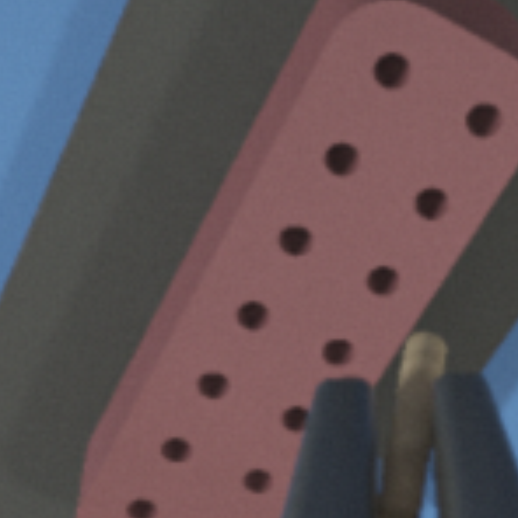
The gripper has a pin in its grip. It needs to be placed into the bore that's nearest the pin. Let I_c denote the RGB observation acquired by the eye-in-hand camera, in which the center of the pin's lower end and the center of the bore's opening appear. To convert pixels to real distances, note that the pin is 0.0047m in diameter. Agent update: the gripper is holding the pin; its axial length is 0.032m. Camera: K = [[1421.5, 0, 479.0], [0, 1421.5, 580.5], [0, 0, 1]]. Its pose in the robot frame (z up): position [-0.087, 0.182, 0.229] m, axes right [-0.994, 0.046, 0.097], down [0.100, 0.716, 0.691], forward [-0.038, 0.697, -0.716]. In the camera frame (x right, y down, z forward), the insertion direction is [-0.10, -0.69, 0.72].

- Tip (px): [426, 347]
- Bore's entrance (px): [392, 71]
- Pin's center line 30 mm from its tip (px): [398, 513]
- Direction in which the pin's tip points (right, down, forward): [0.07, -0.69, 0.72]
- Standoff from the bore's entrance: 74 mm
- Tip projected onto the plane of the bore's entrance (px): [392, 74]
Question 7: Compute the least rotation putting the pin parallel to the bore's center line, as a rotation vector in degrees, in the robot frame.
[-1, -9, 0]
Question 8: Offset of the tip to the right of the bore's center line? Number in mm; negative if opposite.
0
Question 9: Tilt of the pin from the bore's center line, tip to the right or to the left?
Right
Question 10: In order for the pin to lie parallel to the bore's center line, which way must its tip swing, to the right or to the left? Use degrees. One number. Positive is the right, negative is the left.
-9.3
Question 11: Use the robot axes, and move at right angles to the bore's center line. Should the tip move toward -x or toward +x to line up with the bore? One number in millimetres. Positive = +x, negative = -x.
0
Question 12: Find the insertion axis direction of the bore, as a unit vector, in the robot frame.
[0.00, 0.00, -1.00]
